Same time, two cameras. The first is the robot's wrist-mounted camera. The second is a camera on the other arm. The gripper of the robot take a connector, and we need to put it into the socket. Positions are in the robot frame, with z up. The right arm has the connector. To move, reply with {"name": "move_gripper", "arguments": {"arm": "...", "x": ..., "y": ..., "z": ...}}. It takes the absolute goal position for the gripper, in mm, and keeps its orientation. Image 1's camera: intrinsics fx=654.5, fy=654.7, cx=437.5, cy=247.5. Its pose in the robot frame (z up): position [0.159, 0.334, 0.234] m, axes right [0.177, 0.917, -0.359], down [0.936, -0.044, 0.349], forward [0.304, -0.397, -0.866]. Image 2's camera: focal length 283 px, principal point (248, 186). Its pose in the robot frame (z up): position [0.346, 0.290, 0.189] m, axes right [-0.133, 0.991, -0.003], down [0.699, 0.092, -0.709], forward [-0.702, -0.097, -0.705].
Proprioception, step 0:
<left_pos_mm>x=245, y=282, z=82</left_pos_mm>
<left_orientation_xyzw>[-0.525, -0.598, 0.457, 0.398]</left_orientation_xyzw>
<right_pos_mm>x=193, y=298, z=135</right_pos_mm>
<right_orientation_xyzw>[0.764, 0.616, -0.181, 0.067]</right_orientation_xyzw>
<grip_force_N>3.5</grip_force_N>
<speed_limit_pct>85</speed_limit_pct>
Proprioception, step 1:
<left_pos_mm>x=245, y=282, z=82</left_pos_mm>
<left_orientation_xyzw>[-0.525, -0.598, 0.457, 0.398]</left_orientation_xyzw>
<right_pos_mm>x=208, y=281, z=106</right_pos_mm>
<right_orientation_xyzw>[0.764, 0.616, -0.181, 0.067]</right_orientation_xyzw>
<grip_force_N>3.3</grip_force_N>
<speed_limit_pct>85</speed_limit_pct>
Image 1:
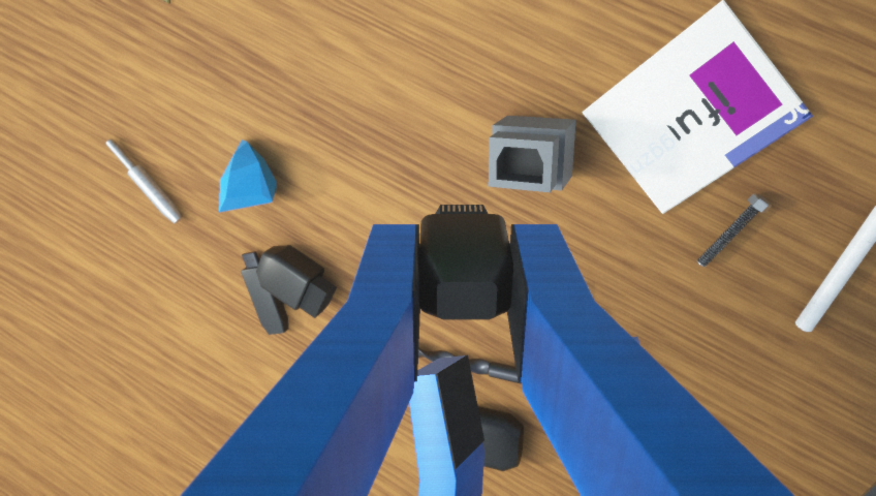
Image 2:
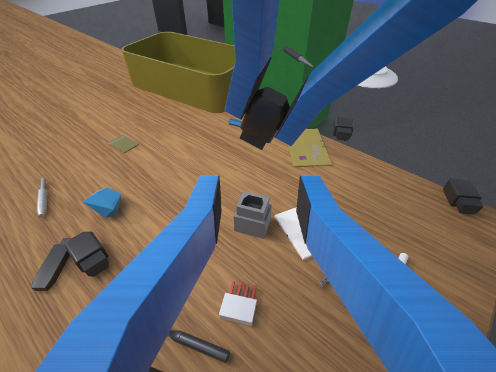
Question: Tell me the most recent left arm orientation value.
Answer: [-0.525, -0.598, 0.457, 0.398]

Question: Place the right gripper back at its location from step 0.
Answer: {"name": "move_gripper", "arguments": {"arm": "right", "x": 193, "y": 298, "z": 135}}

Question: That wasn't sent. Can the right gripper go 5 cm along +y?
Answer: {"name": "move_gripper", "arguments": {"arm": "right", "x": 208, "y": 331, "z": 106}}
